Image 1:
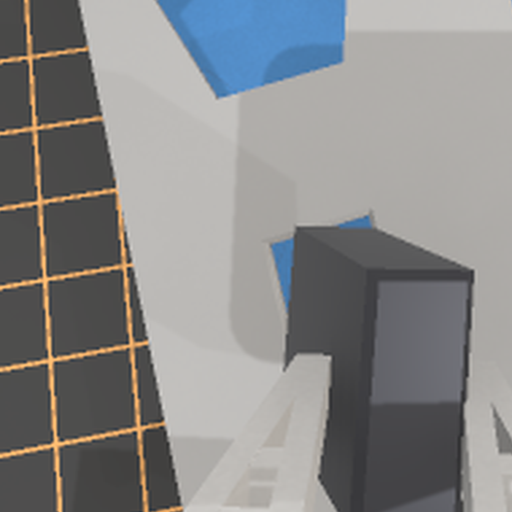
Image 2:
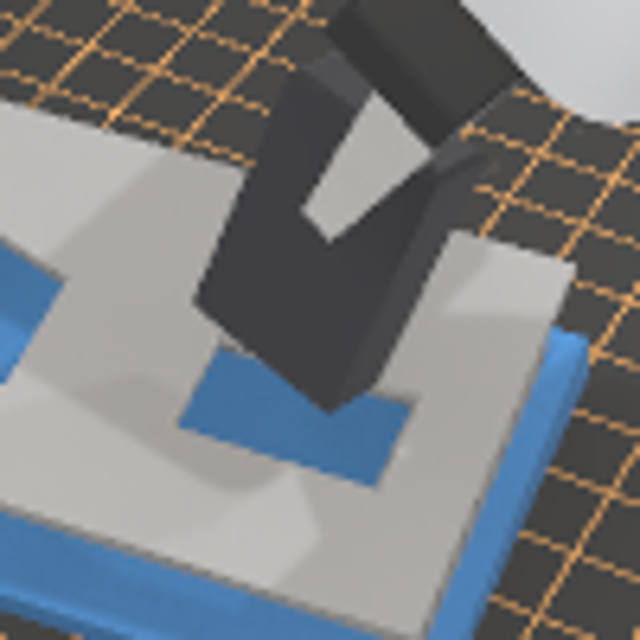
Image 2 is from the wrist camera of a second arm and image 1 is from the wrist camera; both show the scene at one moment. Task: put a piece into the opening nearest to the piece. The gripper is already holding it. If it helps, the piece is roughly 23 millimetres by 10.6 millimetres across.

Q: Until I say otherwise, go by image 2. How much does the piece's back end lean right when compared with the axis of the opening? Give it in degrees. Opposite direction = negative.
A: 20
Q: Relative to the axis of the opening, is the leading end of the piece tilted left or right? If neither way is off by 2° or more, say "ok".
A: left
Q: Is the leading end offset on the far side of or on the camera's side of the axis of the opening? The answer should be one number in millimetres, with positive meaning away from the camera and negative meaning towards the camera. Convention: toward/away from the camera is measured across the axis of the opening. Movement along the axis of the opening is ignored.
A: 1
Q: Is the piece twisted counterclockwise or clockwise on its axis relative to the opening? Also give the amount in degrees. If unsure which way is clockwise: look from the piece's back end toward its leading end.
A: clockwise, 19°
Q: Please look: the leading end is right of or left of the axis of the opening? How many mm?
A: left, 1 mm
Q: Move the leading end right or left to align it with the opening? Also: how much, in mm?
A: right, 1 mm
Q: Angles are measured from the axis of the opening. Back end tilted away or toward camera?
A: away
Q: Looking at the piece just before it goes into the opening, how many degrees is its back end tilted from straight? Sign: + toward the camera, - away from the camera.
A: -11°
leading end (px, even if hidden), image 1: x=327, y=316
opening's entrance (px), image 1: x=342, y=324
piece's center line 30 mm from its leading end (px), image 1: x=391, y=376
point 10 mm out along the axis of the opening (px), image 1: x=331, y=328
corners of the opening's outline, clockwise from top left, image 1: x=268, y=244, x=367, y=214, x=420, y=409, x=315, y=441
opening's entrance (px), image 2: x=293, y=409
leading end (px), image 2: x=281, y=349
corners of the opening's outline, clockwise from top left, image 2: x=217, y=338, x=414, y=397, x=374, y=485, x=172, y=421
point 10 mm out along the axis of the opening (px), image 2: x=293, y=360
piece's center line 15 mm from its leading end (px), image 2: x=322, y=259
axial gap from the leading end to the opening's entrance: 11 mm
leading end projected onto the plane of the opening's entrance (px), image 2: x=282, y=406
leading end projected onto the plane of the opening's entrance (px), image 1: x=339, y=313
